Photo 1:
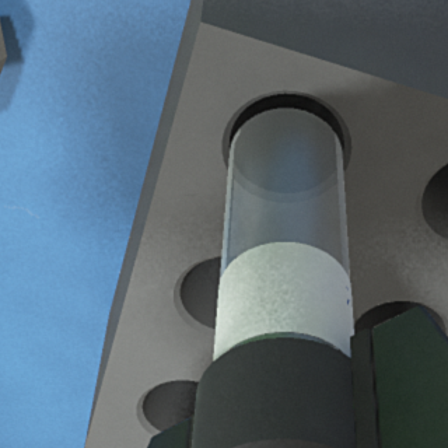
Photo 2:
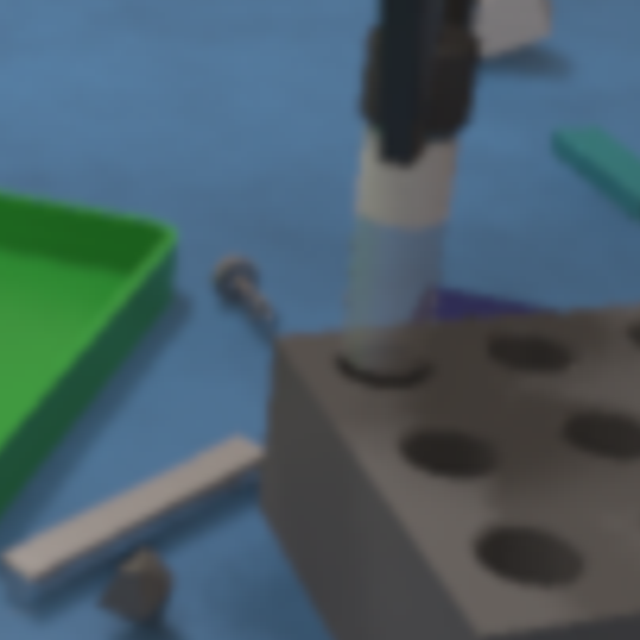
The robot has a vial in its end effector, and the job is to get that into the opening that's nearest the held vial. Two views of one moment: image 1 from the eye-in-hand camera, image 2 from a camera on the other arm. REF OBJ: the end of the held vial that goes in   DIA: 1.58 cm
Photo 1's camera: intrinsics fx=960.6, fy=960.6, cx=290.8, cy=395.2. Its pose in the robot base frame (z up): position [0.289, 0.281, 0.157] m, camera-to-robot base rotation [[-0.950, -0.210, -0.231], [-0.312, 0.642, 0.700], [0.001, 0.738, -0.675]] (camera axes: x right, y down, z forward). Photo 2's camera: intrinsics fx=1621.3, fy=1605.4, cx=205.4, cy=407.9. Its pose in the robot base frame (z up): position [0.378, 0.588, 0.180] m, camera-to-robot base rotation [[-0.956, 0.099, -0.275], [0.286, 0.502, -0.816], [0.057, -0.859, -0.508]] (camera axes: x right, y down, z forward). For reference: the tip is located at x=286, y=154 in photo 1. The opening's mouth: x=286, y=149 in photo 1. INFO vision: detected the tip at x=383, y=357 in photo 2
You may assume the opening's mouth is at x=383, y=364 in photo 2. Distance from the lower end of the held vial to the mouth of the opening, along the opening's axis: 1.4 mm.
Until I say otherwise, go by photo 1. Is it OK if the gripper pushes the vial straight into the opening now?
Yes. It's lined up and straight, so slide it straight in.
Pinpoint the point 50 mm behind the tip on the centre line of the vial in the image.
x=284, y=425
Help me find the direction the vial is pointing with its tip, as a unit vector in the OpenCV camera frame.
[0.00, -0.74, 0.67]
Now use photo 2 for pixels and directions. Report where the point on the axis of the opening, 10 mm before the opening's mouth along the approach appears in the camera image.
x=389, y=315
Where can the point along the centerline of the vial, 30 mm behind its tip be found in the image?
x=403, y=205
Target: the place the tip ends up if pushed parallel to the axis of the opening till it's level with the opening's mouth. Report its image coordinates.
x=382, y=364
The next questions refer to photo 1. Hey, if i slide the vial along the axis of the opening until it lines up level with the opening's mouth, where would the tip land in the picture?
x=286, y=148
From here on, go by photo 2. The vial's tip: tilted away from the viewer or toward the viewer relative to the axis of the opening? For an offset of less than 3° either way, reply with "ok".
ok
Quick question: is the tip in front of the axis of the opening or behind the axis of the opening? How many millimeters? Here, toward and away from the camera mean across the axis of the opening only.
0.0 mm
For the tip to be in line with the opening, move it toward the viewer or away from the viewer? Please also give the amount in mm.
0.0 mm
